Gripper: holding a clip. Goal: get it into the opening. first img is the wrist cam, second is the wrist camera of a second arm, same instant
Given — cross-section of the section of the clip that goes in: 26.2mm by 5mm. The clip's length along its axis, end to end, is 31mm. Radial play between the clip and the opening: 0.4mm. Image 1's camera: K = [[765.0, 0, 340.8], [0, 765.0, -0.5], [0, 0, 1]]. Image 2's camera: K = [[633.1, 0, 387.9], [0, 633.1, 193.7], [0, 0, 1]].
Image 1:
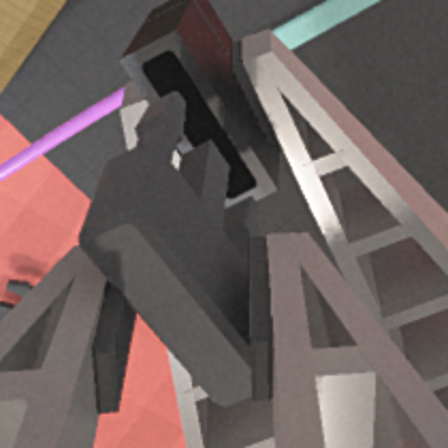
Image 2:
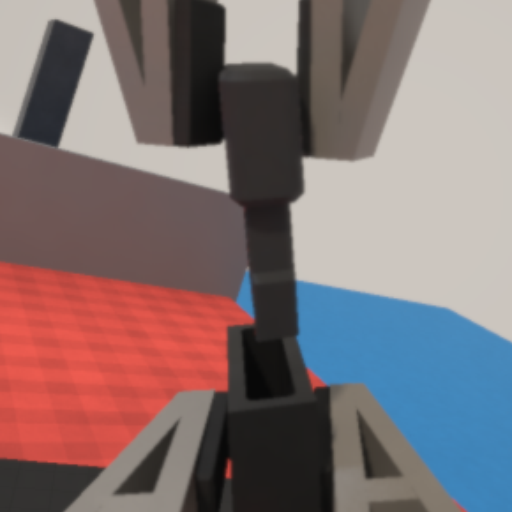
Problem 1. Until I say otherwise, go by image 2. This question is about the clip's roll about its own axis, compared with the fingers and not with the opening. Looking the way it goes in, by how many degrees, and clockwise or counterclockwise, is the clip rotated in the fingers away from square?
It's rotated 30° counterclockwise away from square.
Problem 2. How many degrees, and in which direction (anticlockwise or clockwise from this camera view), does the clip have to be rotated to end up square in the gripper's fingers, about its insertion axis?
30°, clockwise
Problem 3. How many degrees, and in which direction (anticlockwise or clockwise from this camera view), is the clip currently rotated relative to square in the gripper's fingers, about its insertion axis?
30°, anticlockwise
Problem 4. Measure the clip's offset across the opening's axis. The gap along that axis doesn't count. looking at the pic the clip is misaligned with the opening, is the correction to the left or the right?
to the left
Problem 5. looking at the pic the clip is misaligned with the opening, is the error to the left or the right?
to the right
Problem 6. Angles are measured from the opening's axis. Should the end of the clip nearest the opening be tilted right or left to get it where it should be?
left
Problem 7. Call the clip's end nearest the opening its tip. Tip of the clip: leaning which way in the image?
Right
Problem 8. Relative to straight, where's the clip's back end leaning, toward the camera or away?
It's leaning toward the camera.
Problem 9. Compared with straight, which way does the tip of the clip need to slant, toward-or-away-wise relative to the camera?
Toward the camera
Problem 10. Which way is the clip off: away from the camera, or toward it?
toward
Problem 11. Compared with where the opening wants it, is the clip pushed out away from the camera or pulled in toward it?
Pulled in
